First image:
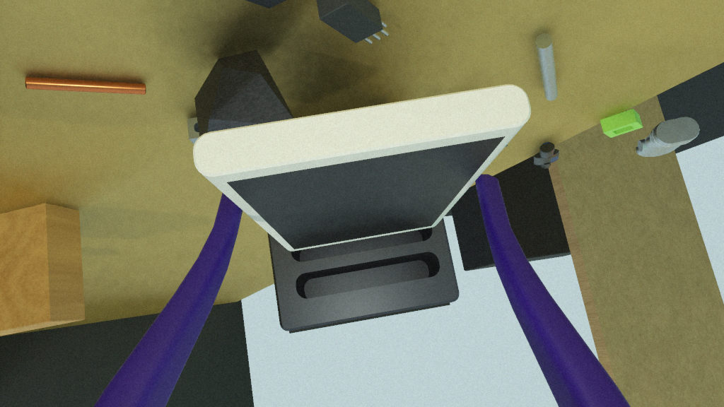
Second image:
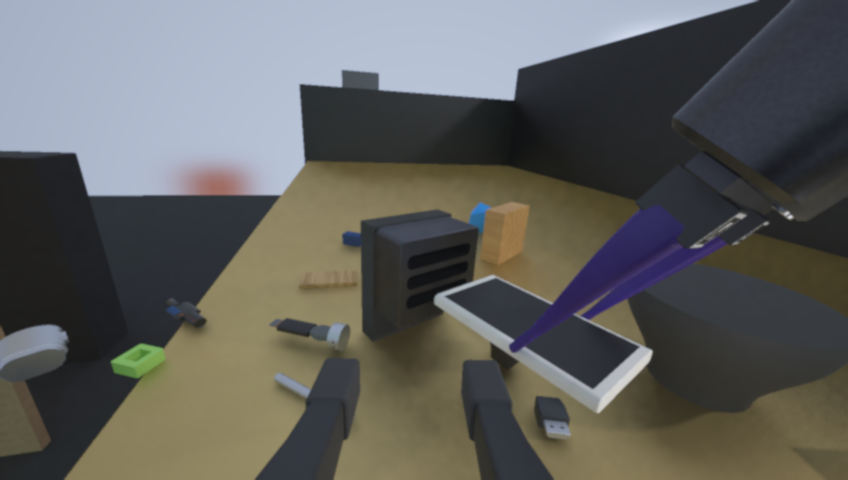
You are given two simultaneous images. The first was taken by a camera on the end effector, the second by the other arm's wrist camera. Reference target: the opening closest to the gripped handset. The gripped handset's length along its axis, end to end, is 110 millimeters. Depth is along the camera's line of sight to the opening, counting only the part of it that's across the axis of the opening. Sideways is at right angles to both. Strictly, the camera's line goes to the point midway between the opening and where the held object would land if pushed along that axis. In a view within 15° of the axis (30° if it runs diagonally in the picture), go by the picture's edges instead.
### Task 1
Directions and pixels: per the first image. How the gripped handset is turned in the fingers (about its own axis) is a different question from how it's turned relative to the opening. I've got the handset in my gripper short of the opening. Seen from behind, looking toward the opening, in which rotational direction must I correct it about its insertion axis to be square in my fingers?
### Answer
Clockwise
